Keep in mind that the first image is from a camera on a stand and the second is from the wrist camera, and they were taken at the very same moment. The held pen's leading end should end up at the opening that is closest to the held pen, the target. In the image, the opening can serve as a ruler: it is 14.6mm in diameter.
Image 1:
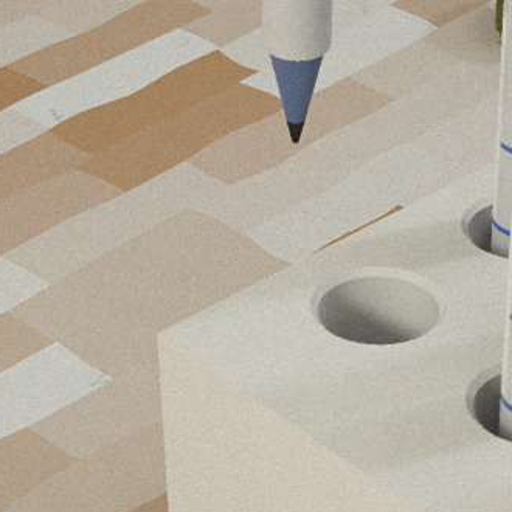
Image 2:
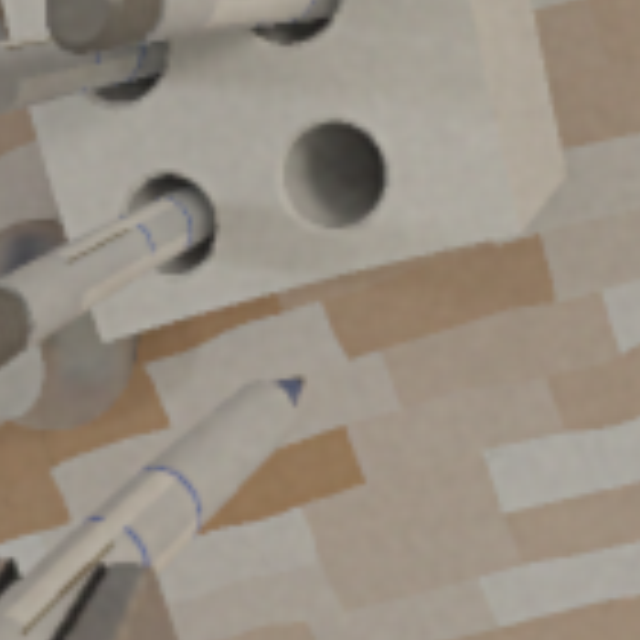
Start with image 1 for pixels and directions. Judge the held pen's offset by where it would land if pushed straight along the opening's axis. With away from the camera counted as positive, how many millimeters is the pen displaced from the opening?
23.6 mm
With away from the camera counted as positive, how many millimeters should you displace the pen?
-23.6 mm
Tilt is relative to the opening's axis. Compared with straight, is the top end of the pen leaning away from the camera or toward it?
Toward
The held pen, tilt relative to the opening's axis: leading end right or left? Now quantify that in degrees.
Left, 1°
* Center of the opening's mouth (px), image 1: (378, 304)
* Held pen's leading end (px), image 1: (295, 141)
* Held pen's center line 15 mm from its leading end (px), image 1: (296, 38)
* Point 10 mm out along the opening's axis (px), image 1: (379, 234)
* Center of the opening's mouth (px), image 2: (332, 176)
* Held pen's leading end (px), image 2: (301, 379)
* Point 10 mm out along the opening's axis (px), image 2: (305, 190)
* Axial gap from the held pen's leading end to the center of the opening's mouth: 8.6 mm
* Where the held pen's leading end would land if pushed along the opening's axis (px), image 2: (322, 357)
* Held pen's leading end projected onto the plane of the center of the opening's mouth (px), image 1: (296, 199)
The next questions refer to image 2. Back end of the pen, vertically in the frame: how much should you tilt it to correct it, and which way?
4°, down
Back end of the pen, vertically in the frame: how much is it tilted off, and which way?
4°, up
